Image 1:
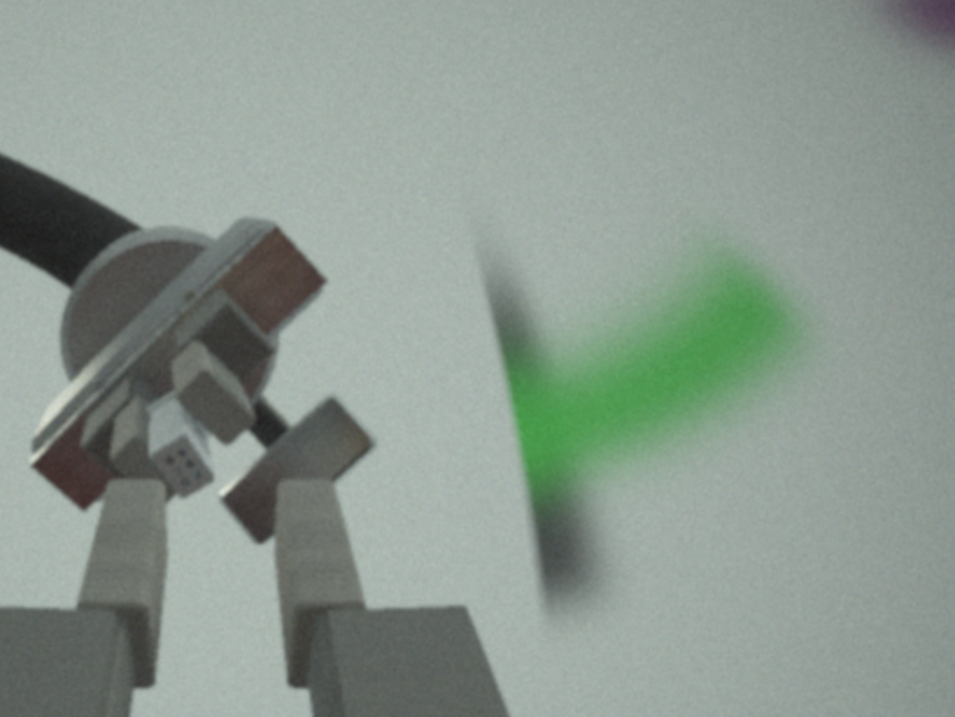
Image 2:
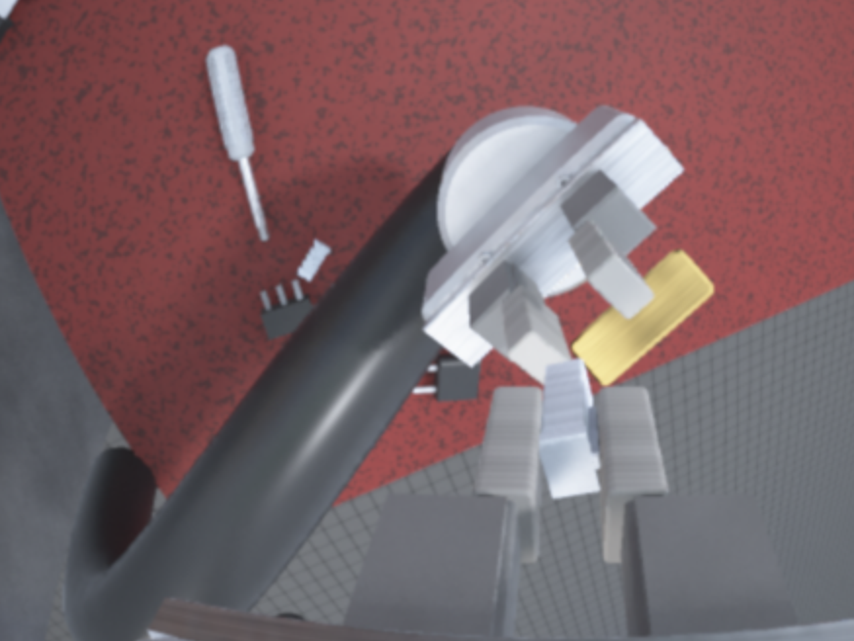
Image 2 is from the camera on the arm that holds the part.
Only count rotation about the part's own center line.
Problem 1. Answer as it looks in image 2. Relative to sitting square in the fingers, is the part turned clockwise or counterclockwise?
Counterclockwise
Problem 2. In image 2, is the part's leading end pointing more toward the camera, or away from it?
Away
